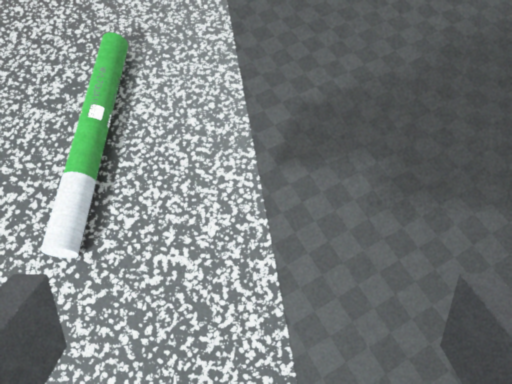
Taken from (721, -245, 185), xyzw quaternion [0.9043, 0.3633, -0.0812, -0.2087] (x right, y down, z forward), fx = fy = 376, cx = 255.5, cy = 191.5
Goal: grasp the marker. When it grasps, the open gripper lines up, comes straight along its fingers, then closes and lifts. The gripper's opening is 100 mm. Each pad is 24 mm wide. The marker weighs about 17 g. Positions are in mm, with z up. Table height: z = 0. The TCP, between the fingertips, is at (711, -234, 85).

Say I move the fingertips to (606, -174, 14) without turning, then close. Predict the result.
A finger hits the marker on the way in.

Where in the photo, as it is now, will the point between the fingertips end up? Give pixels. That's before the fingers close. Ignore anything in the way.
(193, 116)

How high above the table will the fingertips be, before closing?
14 mm

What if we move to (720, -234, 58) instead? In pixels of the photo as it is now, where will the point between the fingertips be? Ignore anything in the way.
(276, 347)

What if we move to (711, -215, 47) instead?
(290, 287)

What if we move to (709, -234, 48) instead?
(250, 324)

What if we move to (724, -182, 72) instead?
(397, 225)
